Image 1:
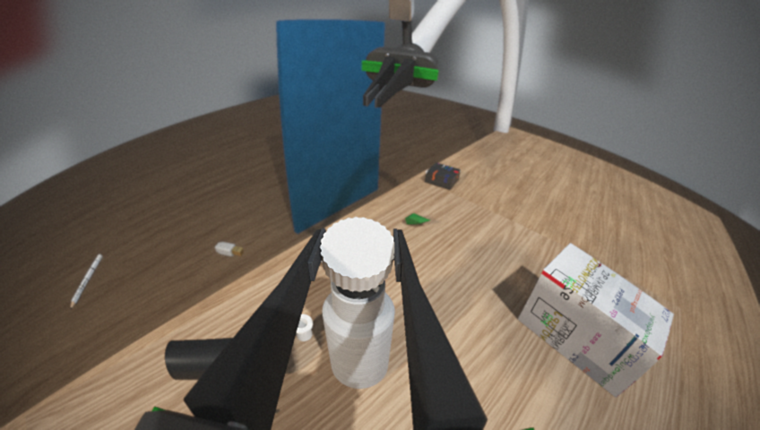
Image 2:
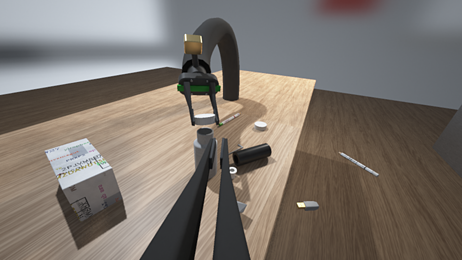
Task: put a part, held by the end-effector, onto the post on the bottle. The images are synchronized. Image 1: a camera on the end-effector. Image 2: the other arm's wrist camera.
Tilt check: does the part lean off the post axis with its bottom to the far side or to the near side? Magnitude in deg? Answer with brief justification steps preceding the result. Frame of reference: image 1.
If it were straight, the part would be seen about 48° from end-on
It's seen about 33° from end-on
Its top leans 48 - 33 = 15° to the near side, so its bottom points to the far side
=> far side, 15°
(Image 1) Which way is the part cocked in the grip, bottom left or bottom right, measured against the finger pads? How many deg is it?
left, 4°
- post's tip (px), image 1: (358, 282)
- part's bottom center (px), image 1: (357, 260)
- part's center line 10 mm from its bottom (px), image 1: (357, 249)
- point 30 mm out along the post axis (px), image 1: (357, 241)
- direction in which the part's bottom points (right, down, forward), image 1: [-0.08, 0.67, 0.74]
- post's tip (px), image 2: (205, 131)
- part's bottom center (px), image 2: (205, 122)
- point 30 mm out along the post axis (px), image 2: (204, 116)
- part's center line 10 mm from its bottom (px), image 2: (204, 117)
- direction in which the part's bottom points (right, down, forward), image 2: [0.05, 0.96, 0.26]
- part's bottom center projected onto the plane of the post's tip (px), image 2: (205, 131)
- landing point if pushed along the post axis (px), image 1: (357, 282)
